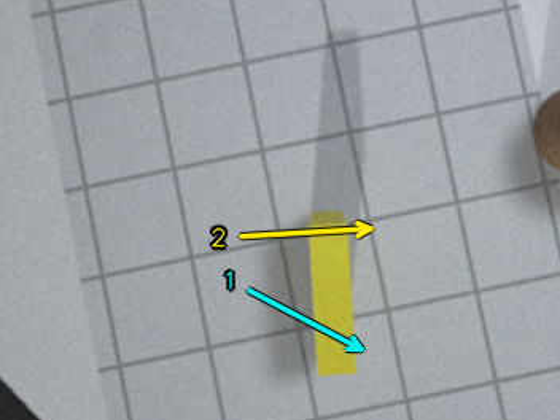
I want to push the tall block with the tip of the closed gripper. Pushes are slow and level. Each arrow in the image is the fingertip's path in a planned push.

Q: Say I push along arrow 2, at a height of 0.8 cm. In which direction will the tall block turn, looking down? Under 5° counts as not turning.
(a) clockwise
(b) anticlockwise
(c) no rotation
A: a
